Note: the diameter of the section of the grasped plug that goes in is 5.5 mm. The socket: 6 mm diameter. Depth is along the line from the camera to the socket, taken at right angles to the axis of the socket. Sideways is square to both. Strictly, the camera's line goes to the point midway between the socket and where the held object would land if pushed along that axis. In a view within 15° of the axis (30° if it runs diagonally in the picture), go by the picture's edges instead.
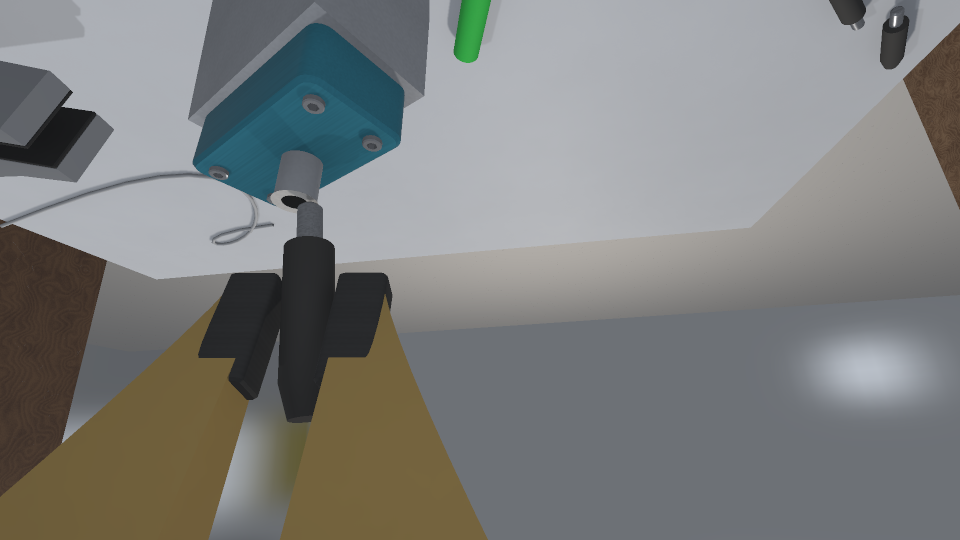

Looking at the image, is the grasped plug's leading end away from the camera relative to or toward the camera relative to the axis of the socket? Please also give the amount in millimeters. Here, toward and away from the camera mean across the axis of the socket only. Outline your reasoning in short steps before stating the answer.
Tip at (310, 206), socket at (294, 202)
Gap along the axis ≈ 1.3 mm
Pushed straight in, it lands at (311, 201)
Its miss has a component of 4.3 px toward the camera
Scale that way ≈ 2.1 px/mm
Offset = 4.3 / 2.1 = 2.0 mm
Answer: toward, 2.0 mm

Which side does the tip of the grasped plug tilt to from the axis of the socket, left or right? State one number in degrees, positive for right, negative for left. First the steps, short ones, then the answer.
Tip at (310, 206)
30 mm back along its center line: (308, 330)
If it were straight, that would be at (288, 333)
The difference has a component of 18.6 px right
At about 5.27 px/mm, that's 18.6 / 5.27 = 3.5 mm
Its rear end leans asin(3.5 / 30) = 7° that way, so its tip points left
Answer: -7

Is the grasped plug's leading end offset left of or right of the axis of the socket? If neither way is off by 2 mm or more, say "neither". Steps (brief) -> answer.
Tip at (310, 206), socket at (294, 202)
Gap along the axis ≈ 1.3 mm
Pushed straight in, it lands at (311, 201)
Its miss has a component of 15.7 px right
Scale that way ≈ 4.68 px/mm
Offset = 15.7 / 4.68 = 3.4 mm
Answer: right

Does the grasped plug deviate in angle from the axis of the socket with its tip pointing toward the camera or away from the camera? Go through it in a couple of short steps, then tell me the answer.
Tip at (310, 206)
30 mm back along its center line: (308, 330)
If it were straight, that would be at (288, 333)
The difference has a component of 3.8 px toward the camera
At about 1.24 px/mm, that's 3.8 / 1.24 = 3.1 mm
Its rear end leans asin(3.1 / 30) = 6° that way, so its tip points away from the camera
Answer: away

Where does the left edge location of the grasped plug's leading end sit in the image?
(301, 205)

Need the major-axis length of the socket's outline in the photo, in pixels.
28 px

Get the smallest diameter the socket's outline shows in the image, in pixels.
12 px
